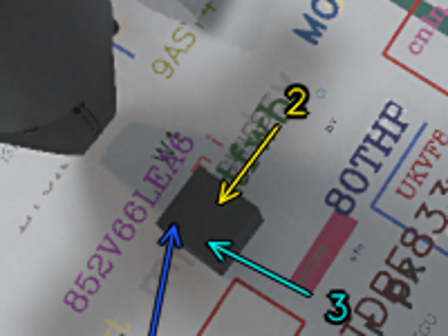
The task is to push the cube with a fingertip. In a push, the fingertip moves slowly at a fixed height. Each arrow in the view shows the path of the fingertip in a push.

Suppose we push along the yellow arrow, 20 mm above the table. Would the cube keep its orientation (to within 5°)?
Yes
